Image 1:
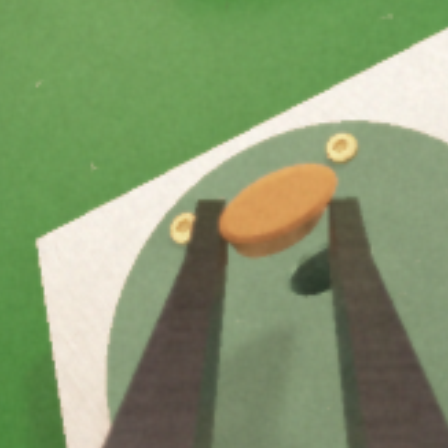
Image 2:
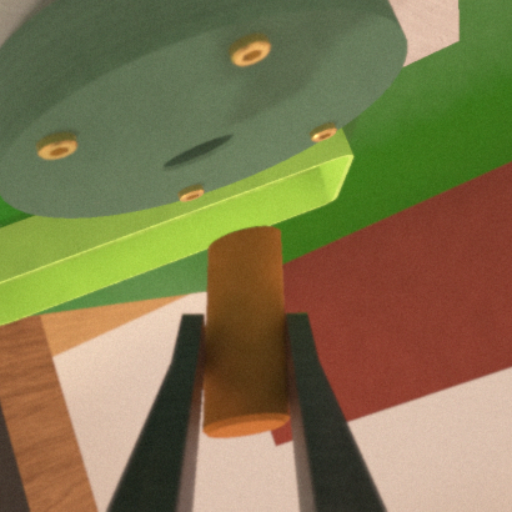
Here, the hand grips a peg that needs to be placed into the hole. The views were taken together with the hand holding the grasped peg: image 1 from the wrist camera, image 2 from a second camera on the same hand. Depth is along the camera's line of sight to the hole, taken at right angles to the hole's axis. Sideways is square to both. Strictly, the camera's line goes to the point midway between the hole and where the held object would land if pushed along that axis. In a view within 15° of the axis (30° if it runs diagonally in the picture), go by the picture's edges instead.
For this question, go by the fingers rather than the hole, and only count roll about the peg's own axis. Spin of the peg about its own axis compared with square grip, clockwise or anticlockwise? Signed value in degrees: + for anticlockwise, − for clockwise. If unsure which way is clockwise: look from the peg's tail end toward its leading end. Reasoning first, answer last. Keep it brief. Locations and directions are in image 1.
Across its leading end, its midline runs from (241, 247) to (315, 208)
Square in the fingers, that would run from (236, 228) to (320, 227)
So it's rolled about 27° anticlockwise
Answer: 27

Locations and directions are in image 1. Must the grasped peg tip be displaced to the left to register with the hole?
No

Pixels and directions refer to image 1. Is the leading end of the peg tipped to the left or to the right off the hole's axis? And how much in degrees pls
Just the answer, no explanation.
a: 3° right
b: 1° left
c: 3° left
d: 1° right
c

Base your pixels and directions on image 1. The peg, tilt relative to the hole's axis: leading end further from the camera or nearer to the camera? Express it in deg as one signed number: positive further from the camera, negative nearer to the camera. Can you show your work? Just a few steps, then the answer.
Leading end at (278, 227)
30 mm back along its center line: (278, 210)
If it were straight, that would be at (208, 136)
The difference has a component of 83.1 px nearer to the camera
At about 5.42 px/mm, that's 83.1 / 5.42 = 15.3 mm
Its tail end leans asin(15.3 / 30) = 31° that way, so its leading end points further from the camera
Answer: 31

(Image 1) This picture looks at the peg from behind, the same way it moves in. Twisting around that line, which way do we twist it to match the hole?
Clockwise.

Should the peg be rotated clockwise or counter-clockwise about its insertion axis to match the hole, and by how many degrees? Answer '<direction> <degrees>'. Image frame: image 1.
clockwise 4

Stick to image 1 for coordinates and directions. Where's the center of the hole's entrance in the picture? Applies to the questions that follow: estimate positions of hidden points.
(328, 266)

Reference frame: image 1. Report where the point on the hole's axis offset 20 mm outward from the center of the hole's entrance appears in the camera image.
(294, 218)

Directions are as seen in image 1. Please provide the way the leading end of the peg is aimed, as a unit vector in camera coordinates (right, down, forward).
[-0.02, 0.28, 0.96]

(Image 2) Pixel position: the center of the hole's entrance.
(199, 153)

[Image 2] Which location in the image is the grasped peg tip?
(243, 237)

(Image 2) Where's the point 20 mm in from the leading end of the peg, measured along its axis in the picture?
(244, 323)

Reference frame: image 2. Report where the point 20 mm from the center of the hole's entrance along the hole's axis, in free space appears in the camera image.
(230, 237)

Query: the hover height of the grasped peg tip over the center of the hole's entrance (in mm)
21.4

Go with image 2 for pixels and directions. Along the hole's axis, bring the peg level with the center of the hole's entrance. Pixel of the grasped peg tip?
(209, 146)

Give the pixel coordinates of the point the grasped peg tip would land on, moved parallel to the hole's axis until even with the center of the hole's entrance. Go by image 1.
(317, 278)
